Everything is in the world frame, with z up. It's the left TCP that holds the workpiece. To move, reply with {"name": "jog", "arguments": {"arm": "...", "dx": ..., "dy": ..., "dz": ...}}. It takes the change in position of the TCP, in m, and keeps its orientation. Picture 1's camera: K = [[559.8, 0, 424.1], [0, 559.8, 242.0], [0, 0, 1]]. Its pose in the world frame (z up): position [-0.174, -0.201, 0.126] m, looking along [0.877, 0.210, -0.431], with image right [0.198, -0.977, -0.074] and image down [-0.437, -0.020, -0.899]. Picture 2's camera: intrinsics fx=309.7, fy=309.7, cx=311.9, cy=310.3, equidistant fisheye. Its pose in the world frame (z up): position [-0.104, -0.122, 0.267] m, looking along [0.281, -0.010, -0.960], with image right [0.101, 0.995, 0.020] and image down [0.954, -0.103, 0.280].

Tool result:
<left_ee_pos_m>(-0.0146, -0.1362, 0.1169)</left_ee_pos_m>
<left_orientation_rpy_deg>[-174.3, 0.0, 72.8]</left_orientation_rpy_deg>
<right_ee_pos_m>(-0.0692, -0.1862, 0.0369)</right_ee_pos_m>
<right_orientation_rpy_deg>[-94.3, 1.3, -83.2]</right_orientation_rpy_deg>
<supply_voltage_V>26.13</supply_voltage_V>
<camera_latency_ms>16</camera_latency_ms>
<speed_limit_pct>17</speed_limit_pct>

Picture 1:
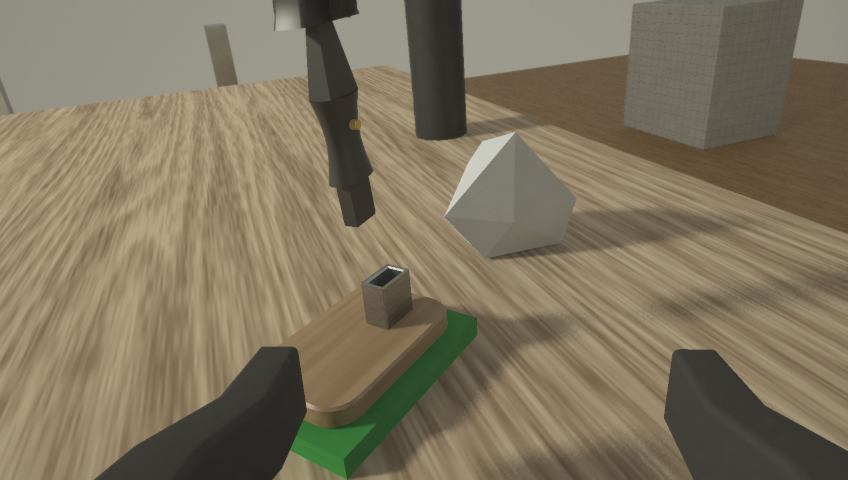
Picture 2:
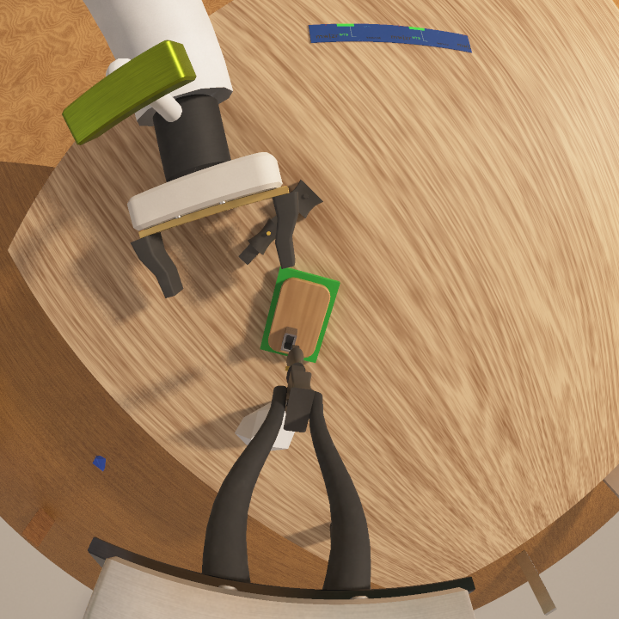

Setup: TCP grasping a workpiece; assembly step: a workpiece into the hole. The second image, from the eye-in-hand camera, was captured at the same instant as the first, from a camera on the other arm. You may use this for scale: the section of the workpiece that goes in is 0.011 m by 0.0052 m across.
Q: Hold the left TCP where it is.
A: {"name": "jog", "arguments": {"arm": "left", "dx": 0.0000, "dy": 0.0000, "dz": 0.0000}}
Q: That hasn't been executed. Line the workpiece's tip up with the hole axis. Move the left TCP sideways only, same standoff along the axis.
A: {"name": "jog", "arguments": {"arm": "left", "dx": 0.0015, "dy": -0.0057, "dz": 0.0000}}
